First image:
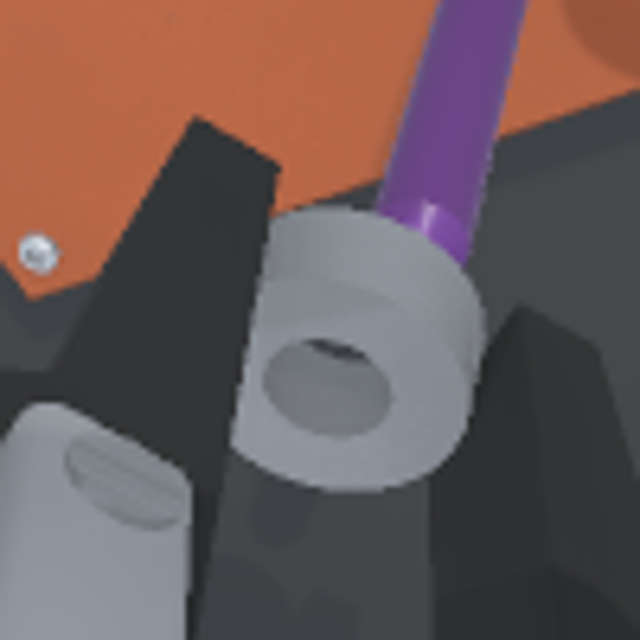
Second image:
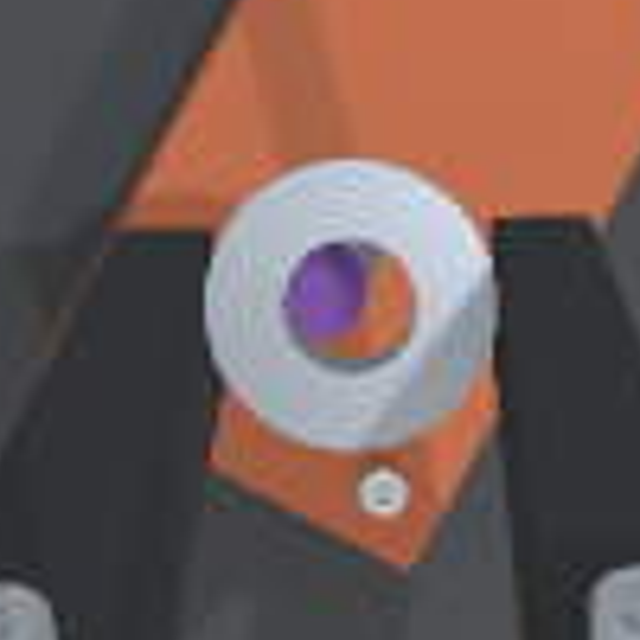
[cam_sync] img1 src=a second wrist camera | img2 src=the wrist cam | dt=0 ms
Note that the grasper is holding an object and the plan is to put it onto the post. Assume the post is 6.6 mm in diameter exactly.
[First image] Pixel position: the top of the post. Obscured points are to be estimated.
(413, 258)
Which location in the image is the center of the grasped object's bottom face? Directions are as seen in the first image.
(349, 314)
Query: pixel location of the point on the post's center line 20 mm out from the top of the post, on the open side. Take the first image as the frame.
(352, 485)
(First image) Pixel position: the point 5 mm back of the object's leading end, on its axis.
(332, 370)
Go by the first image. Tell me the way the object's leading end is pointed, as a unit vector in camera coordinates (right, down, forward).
[0.13, -0.57, 0.82]
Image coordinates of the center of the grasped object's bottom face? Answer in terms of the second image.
(354, 295)
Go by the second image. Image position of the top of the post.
(314, 291)
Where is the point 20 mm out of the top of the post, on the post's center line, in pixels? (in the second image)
(291, 324)
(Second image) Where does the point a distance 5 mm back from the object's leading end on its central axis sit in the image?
(351, 303)
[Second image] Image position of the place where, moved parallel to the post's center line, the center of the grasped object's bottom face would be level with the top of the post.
(359, 285)
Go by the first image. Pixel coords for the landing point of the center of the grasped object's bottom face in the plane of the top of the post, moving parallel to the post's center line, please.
(372, 238)
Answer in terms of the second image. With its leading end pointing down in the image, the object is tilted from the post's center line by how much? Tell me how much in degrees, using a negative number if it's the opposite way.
0.0
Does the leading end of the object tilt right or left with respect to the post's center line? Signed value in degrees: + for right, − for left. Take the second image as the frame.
0.0
